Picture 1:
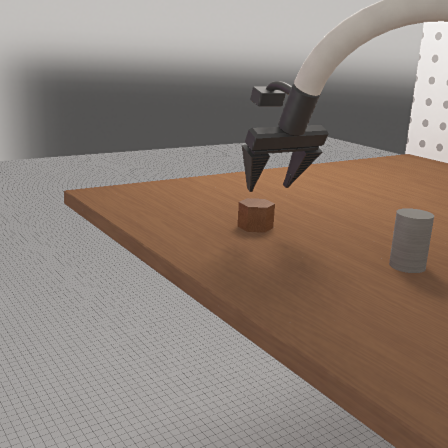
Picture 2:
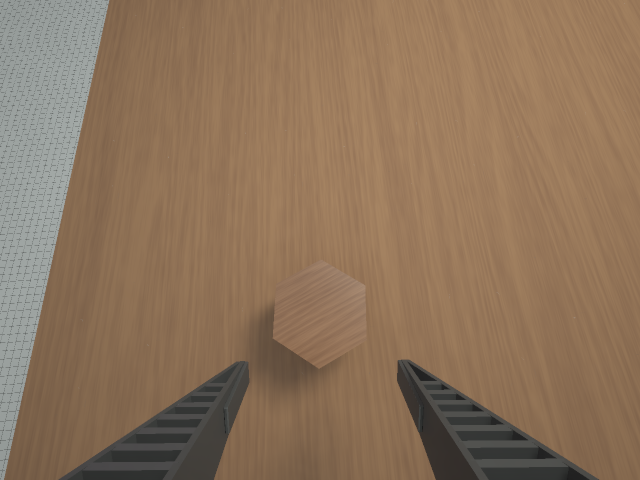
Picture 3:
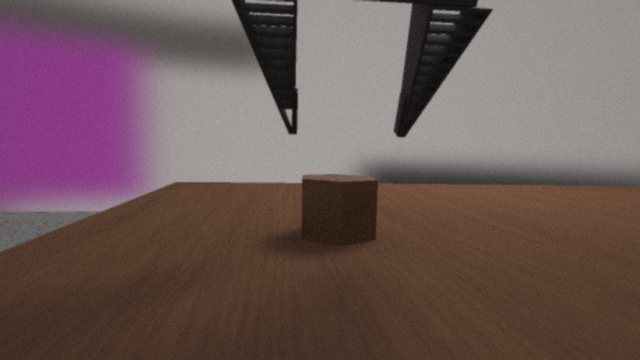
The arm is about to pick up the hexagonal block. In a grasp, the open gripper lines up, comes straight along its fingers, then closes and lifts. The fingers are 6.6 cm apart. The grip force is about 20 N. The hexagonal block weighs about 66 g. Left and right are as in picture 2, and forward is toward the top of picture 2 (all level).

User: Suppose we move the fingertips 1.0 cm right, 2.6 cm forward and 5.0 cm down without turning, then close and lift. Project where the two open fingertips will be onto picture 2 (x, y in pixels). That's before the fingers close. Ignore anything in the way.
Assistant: (287, 314) and (389, 312)

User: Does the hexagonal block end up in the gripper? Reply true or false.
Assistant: false

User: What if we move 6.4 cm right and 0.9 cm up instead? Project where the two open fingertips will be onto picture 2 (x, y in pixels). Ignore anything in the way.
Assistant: (398, 375) and (558, 374)

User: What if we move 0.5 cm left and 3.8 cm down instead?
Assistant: (258, 359) and (371, 358)
